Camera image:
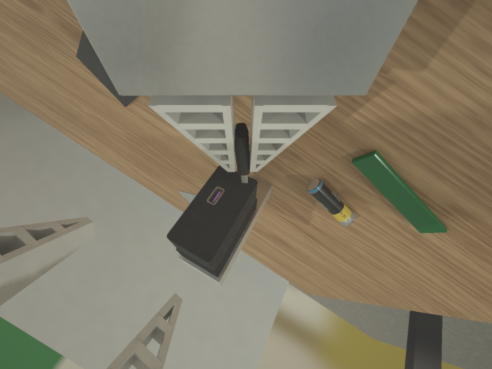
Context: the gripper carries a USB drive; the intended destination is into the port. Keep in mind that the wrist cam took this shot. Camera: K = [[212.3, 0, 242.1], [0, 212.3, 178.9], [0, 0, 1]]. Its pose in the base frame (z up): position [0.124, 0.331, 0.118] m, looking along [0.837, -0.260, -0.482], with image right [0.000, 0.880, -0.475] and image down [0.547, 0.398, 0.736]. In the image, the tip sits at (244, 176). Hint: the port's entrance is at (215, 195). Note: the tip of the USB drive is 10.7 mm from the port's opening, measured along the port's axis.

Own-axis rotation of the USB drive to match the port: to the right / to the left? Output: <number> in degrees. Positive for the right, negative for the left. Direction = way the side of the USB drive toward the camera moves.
-28.4
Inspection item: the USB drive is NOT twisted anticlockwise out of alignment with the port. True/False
False
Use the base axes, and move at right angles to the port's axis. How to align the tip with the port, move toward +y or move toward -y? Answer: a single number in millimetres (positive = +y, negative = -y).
-14.0
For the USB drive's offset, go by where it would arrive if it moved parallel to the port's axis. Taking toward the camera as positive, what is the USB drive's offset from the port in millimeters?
-7.5 mm
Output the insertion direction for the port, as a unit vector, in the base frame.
[1.00, 0.00, 0.00]
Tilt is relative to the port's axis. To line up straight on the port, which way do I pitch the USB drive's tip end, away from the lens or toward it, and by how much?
Away from the lens, 2.2°
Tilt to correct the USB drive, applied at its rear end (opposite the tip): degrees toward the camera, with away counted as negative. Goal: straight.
2.2°
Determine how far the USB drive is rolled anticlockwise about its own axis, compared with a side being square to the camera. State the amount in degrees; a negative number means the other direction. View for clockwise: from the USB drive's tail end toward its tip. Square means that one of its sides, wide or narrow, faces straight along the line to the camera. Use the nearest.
-3.5
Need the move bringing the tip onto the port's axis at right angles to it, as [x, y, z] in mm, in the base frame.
[0.0, -14.0, 18.9]
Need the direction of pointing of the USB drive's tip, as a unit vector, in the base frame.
[1.00, 0.06, 0.00]
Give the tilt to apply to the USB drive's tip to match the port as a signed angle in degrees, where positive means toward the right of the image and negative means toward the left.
-3.0°
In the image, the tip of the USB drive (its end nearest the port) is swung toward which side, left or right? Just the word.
right
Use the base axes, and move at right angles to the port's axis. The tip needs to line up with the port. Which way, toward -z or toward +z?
+z
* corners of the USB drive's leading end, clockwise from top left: (241, 169), (247, 169), (247, 183), (241, 183)
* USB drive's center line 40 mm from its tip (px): (241, 134)
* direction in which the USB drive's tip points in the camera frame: [0.06, 0.57, 0.82]
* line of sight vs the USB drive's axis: 36.0 deg
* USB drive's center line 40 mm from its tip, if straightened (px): (245, 136)
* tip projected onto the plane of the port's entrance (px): (244, 184)
